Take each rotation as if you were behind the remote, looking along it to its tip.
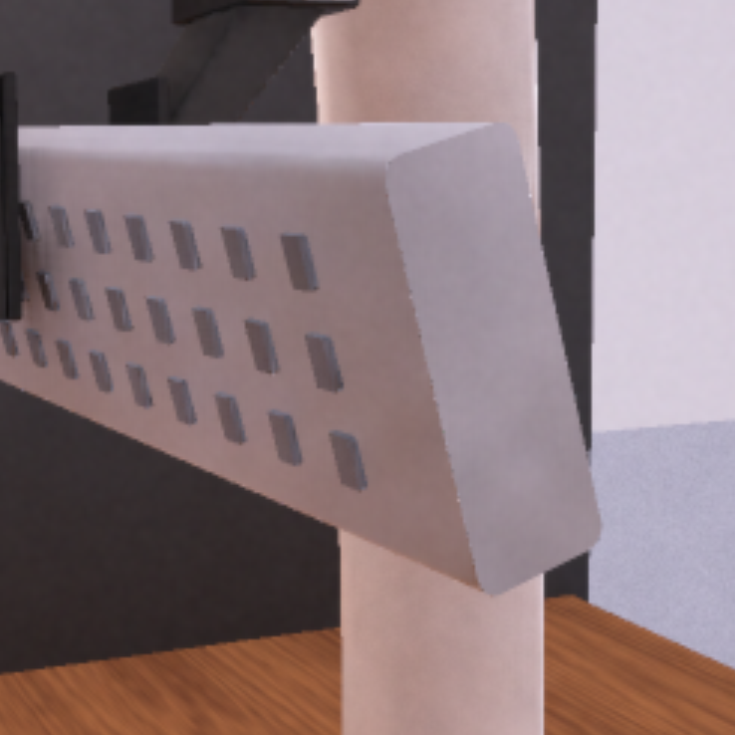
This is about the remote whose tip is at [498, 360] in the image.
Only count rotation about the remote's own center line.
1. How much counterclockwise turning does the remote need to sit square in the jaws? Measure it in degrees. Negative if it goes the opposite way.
15.8
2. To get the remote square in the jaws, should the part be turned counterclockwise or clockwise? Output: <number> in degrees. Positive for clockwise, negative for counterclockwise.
-15.8
